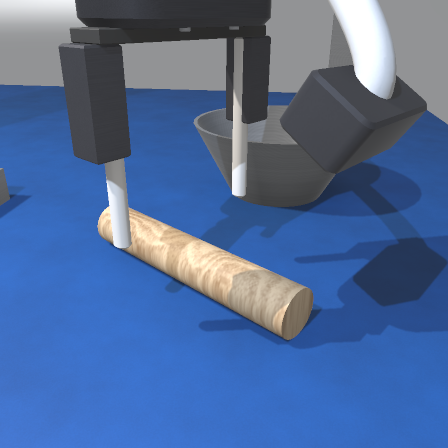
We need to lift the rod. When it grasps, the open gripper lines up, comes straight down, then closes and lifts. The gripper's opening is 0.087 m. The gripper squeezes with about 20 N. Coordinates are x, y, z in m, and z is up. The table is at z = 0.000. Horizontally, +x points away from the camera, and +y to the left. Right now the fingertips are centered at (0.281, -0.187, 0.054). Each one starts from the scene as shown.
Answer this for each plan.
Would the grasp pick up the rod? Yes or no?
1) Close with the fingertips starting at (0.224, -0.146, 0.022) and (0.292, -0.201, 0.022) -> No
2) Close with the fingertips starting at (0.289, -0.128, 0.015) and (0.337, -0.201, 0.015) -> Yes
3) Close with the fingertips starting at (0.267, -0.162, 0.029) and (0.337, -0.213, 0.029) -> No
